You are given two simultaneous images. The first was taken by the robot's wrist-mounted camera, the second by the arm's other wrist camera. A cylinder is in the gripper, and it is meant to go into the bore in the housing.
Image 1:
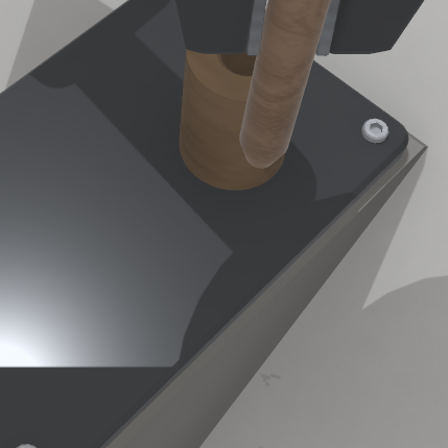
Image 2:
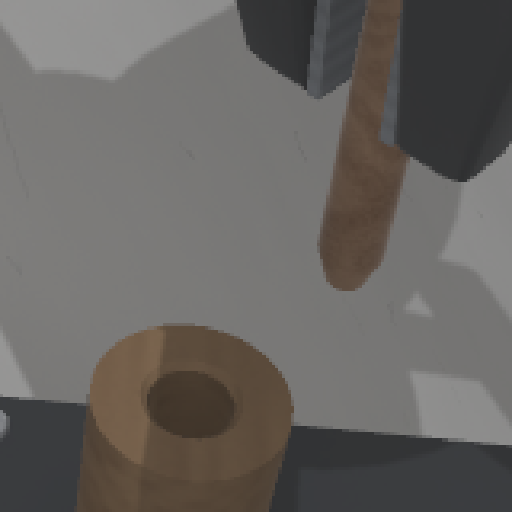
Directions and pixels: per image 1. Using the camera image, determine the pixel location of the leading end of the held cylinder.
(259, 156)

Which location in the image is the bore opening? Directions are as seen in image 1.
(247, 52)

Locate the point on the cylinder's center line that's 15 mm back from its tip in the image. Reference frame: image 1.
(277, 86)

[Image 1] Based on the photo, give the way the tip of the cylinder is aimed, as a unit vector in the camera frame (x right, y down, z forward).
[-0.03, 0.58, 0.81]

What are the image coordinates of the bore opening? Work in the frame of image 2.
(192, 398)

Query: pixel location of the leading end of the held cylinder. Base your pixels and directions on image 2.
(344, 277)

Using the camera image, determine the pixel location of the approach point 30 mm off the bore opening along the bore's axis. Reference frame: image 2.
(245, 123)

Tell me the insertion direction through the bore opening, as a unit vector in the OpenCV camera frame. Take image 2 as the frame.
[-0.11, 0.75, 0.65]

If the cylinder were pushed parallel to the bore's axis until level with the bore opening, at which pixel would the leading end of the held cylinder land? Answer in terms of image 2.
(338, 300)

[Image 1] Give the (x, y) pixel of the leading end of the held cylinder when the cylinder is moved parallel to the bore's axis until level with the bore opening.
(257, 168)

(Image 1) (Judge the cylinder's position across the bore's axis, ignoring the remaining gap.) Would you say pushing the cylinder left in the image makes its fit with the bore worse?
No

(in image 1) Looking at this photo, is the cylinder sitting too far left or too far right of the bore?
It's sitting too far right.

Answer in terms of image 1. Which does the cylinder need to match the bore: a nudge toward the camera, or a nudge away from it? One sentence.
It needs a nudge away from the camera.

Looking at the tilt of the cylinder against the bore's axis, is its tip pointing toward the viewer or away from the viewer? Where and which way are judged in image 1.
toward

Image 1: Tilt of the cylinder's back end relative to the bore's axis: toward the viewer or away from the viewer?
away

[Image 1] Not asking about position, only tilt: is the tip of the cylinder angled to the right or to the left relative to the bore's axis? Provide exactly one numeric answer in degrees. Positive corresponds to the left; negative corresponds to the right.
1.2

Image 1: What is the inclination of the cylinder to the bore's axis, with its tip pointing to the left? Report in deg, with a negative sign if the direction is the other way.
1.2

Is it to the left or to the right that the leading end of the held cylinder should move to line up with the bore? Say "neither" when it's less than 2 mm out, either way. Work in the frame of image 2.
left
